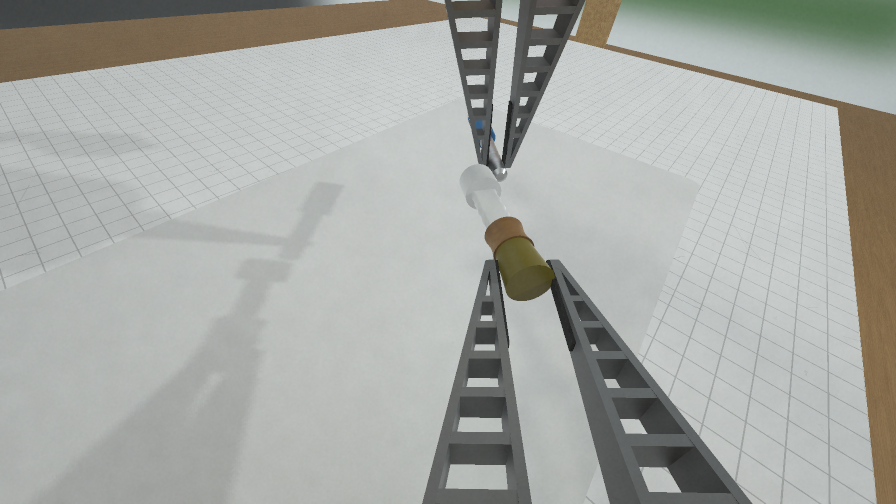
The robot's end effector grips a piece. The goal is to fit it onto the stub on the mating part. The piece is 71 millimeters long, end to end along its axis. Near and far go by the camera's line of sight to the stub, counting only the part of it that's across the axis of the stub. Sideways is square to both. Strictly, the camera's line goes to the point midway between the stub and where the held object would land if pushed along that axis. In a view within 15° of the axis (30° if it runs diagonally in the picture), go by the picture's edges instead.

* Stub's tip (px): (500, 176)
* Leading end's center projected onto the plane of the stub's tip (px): (475, 178)
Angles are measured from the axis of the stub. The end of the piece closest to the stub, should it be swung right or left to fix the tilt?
It should be swung right.
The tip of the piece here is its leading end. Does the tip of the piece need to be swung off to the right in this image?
Yes.
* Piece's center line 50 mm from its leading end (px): (509, 243)
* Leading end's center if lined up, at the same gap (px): (500, 178)
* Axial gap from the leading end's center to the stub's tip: 1.7 mm
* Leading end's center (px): (476, 179)
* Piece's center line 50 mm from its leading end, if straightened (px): (493, 245)
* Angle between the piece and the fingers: 12 degrees
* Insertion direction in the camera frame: [-0.07, -0.65, 0.75]
